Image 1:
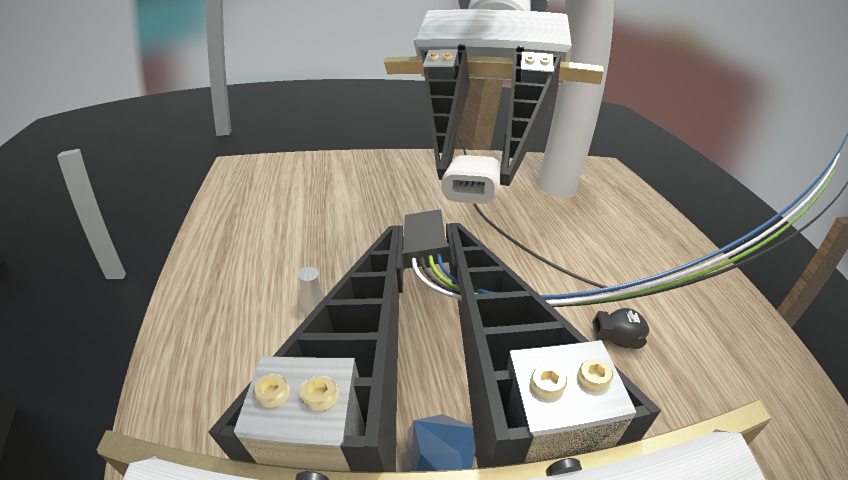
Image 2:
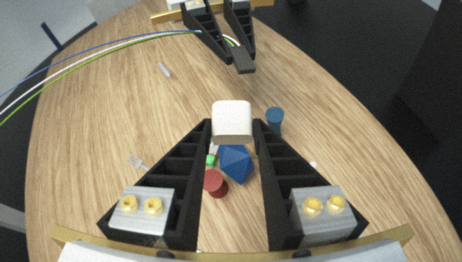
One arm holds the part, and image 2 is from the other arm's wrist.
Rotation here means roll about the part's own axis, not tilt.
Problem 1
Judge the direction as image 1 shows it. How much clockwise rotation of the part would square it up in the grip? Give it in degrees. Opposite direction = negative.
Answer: 7
